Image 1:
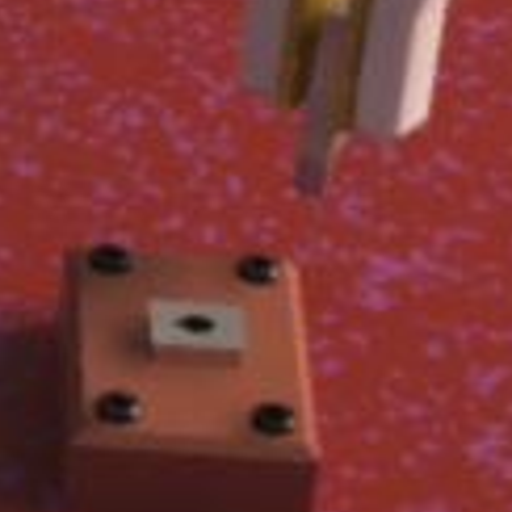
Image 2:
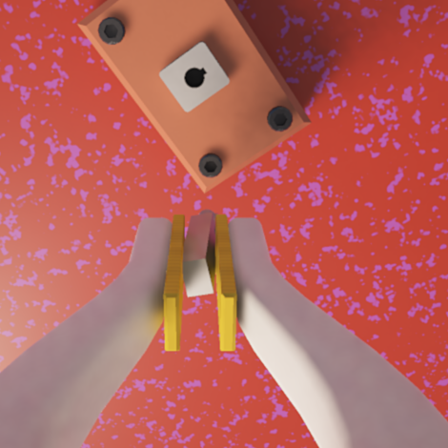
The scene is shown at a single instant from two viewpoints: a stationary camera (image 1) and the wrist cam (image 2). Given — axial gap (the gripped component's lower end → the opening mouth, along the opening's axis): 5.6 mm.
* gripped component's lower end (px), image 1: [309, 192]
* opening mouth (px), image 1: [197, 324]
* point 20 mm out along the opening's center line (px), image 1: [216, 184]
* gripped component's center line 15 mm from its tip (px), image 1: [333, 93]
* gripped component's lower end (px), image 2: [207, 216]
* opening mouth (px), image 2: [194, 77]
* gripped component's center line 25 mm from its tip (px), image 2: [197, 270]
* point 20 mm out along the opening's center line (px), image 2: [193, 94]
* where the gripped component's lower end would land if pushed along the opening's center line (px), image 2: [207, 206]
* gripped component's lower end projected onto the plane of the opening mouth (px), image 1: [304, 230]
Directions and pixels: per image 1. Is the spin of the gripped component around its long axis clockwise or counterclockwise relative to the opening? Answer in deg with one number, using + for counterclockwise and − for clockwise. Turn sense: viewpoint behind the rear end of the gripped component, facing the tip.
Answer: -23
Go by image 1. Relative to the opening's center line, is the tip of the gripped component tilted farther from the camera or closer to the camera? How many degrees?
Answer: farther, 2°
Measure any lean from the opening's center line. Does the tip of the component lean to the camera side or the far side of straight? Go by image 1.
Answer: It leans to the far side, by 2°.
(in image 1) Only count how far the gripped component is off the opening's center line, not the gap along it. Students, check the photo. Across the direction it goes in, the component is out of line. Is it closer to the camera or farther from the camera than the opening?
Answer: Farther
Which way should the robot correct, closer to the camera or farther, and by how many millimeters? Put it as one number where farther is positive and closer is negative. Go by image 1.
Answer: -27 mm
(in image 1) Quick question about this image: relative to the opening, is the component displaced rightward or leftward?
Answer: It's displaced rightward.
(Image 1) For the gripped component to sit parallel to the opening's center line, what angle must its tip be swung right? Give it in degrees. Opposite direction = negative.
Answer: 4
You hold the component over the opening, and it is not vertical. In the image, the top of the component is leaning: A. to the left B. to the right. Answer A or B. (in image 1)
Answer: B
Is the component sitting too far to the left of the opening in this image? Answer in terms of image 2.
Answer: No
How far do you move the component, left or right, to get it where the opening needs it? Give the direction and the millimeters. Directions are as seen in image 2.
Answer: 3 mm left
